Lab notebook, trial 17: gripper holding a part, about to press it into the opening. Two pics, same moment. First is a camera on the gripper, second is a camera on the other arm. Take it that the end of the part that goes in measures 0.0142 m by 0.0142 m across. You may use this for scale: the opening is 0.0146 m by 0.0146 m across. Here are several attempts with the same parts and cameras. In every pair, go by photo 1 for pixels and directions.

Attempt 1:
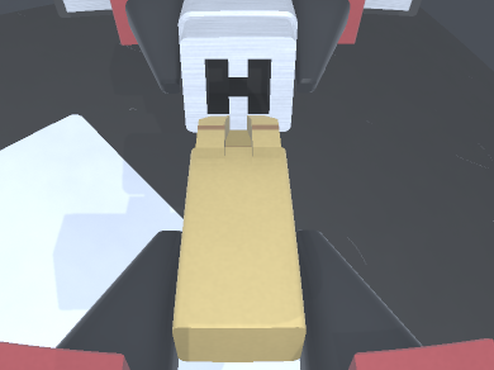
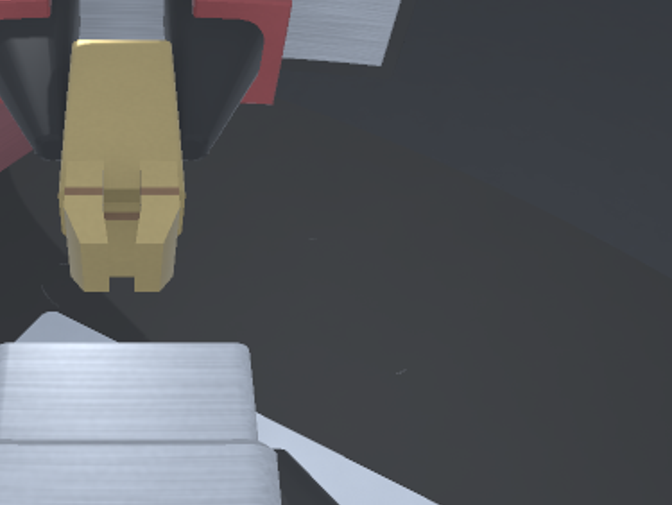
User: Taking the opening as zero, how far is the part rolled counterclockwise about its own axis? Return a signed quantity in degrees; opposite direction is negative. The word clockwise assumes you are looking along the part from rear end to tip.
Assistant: 0
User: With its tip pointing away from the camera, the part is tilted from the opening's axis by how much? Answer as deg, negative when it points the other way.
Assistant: 0
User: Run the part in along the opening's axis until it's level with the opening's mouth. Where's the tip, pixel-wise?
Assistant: (238, 87)
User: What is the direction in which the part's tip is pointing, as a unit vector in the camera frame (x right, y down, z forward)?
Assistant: [0.00, -0.63, 0.78]

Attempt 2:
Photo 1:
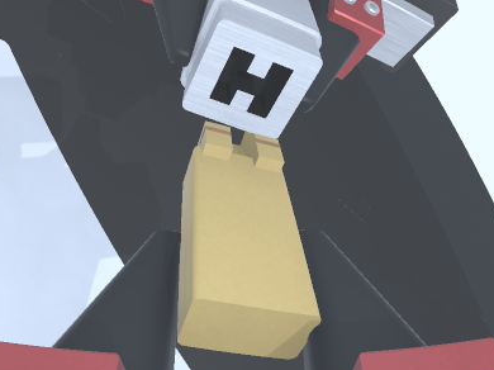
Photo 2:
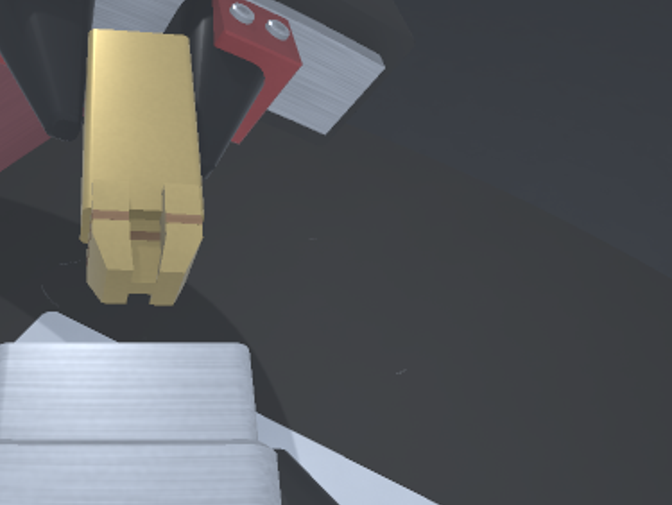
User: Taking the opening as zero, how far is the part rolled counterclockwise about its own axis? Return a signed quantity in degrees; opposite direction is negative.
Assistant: 5
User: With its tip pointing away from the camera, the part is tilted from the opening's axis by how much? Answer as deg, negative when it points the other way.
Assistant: 9
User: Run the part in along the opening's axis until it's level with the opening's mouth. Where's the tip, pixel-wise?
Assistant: (230, 97)
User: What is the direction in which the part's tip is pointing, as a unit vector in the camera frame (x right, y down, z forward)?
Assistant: [-0.07, -0.51, 0.86]

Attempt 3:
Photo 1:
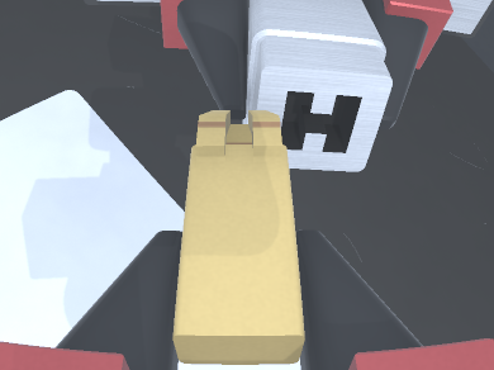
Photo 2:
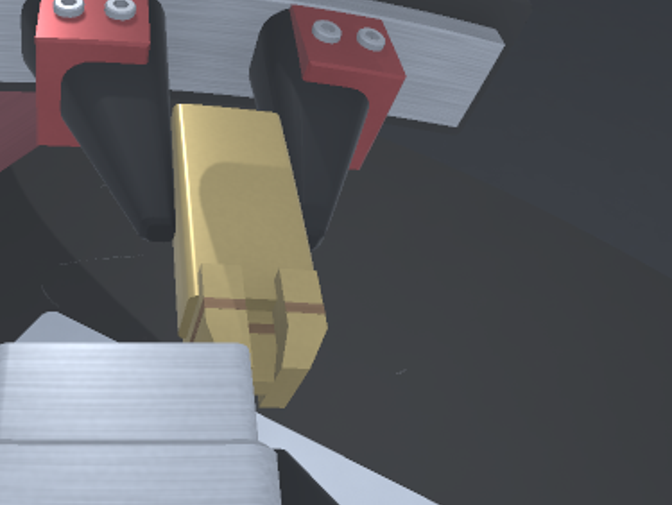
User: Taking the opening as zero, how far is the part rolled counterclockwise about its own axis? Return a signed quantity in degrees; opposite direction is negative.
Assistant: 5
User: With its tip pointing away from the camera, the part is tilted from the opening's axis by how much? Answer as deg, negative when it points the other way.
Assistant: 0
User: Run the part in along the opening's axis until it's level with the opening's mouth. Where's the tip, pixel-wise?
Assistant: (239, 123)
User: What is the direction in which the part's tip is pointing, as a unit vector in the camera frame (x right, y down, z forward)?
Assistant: [0.00, -0.67, 0.74]

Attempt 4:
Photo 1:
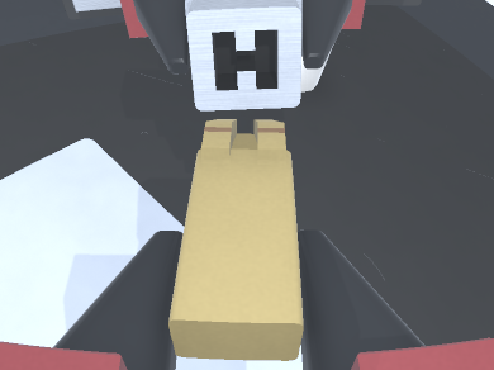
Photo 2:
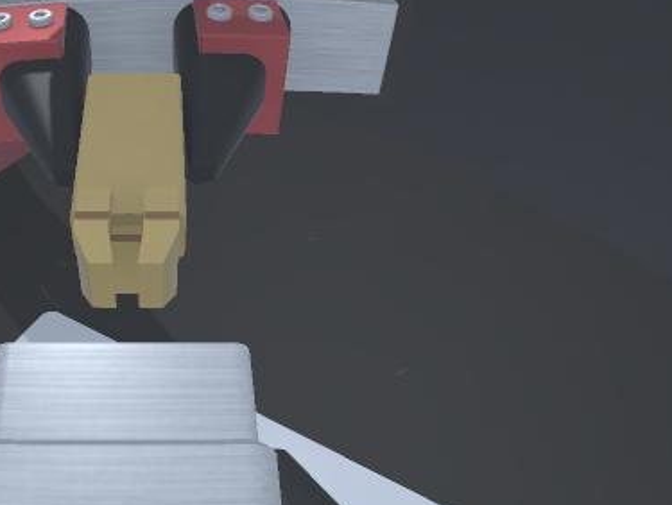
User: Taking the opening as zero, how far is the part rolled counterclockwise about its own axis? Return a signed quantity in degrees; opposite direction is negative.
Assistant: -2
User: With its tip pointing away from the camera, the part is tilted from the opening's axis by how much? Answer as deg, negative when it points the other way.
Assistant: -2
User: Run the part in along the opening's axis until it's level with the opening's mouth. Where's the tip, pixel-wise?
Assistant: (244, 90)
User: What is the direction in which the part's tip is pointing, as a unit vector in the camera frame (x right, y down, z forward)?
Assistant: [0.04, -0.59, 0.81]
